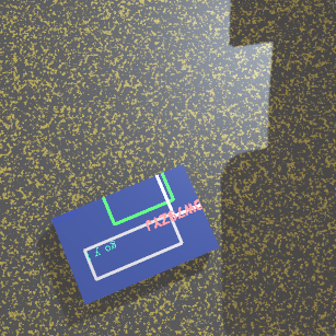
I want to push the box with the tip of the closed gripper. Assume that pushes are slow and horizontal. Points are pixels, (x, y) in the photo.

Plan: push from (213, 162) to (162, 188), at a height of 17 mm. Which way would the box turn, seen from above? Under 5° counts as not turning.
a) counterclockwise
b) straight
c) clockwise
a
